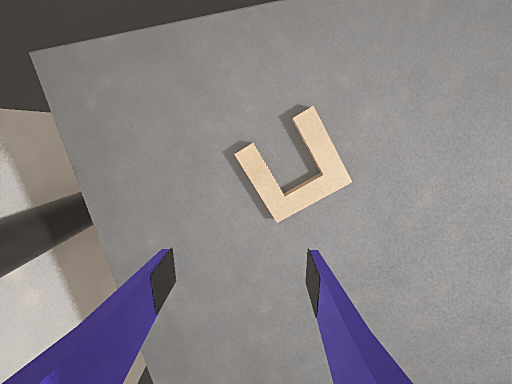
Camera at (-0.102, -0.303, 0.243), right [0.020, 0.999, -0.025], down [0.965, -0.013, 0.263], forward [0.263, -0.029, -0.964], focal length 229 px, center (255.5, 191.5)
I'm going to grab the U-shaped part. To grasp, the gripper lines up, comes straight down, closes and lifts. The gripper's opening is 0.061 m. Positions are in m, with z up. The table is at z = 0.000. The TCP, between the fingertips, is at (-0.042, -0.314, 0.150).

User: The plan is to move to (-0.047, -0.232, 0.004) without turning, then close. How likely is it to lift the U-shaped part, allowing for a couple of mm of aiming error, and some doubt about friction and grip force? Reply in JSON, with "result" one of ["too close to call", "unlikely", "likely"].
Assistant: {"result": "unlikely"}

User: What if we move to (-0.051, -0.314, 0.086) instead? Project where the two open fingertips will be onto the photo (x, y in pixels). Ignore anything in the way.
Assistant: (206, 203) and (289, 204)

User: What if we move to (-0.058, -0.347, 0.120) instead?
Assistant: (134, 211) and (239, 212)

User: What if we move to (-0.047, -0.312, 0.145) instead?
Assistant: (181, 250) and (309, 251)

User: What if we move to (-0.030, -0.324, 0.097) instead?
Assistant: (190, 237) and (277, 237)
